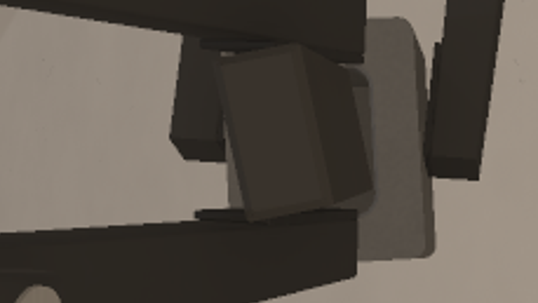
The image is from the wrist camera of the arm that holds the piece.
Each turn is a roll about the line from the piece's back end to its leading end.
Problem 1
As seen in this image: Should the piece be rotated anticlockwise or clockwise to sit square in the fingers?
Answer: clockwise
